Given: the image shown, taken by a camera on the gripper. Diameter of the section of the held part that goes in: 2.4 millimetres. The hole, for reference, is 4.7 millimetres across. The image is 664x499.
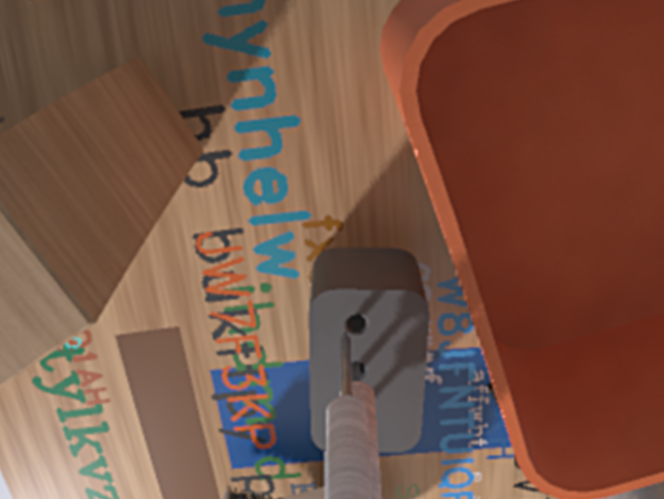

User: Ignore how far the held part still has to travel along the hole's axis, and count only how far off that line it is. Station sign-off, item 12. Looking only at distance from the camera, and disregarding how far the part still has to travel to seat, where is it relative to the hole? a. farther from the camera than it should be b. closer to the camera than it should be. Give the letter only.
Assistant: a

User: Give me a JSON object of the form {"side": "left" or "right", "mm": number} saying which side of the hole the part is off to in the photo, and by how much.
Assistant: {"side": "left", "mm": 2.7}

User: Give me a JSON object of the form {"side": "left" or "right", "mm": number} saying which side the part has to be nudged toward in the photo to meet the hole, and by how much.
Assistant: {"side": "right", "mm": 2.7}

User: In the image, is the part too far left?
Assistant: Yes
